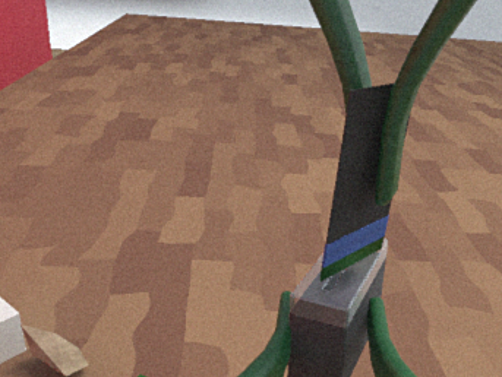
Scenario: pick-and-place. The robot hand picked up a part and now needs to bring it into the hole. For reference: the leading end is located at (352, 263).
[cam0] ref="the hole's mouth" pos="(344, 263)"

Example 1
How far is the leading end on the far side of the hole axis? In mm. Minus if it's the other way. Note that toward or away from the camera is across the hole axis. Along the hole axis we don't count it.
-0.4
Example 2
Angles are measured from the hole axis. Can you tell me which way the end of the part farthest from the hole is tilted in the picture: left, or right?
Right
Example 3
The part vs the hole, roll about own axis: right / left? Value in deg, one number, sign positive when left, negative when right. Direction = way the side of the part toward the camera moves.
+19
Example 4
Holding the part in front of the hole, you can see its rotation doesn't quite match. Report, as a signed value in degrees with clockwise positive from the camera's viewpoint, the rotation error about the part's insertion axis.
+19 degrees
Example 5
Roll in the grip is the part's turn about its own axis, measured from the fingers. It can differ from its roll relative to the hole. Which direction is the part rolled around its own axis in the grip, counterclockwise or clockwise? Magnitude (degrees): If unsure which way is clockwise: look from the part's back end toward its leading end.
Clockwise, 19°
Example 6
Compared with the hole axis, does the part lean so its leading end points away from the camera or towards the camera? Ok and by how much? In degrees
Away, 1°
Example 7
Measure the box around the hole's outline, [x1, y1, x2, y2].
[322, 241, 362, 290]
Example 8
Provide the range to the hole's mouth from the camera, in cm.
13.6 cm
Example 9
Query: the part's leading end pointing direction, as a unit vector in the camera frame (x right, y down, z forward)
[-0.09, 0.89, 0.46]
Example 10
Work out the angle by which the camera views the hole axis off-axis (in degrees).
61°
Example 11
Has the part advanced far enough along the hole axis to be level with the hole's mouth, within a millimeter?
Yes
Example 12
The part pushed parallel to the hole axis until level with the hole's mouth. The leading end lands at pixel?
(352, 265)
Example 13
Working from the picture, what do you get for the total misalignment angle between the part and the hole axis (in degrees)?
5°
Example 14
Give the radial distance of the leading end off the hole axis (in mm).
2.2 mm
